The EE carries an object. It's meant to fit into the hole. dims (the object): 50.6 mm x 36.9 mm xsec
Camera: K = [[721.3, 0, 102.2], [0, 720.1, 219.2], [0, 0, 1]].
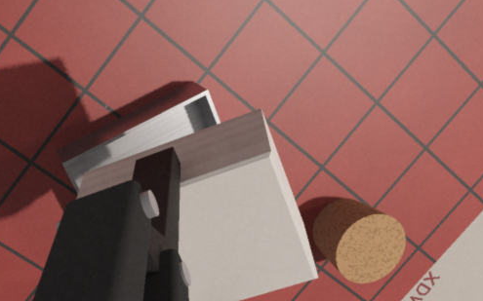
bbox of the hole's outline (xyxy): [67, 94, 242, 255]
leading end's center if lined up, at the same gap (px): [207, 233]
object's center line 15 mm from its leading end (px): [194, 224]
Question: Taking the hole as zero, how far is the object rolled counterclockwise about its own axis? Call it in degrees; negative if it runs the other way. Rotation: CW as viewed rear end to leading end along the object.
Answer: 1
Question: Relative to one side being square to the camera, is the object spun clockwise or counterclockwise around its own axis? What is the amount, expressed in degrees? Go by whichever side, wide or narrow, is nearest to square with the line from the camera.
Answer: 20° counterclockwise
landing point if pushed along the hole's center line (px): [146, 146]
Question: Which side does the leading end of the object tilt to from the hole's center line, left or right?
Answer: right
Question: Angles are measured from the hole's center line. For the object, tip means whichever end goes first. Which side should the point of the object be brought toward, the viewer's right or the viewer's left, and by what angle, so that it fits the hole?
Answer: The viewer's left, 18°
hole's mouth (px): [157, 177]
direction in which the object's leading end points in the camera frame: [0.10, -0.50, 0.86]
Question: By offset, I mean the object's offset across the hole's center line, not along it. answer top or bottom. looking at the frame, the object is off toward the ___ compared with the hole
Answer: top
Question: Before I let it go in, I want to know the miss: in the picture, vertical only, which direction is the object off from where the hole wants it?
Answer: Up
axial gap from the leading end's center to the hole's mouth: 50.4 mm
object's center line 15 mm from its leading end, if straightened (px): [212, 216]
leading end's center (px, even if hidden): [193, 197]
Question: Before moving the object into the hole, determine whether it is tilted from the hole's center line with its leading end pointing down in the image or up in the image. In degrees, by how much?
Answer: 8° up
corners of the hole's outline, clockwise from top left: [67, 164], [205, 94], [242, 189], [112, 255]
